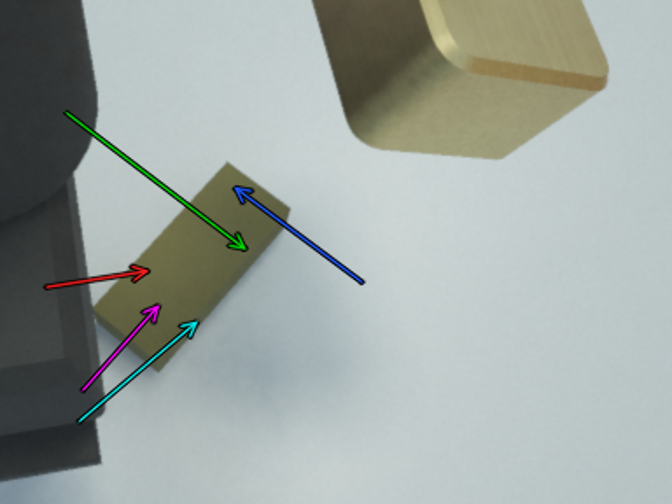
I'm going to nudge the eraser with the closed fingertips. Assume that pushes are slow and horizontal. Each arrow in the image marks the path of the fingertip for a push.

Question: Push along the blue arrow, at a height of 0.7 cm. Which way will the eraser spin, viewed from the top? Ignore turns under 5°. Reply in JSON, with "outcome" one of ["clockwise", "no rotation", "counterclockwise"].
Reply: {"outcome": "counterclockwise"}
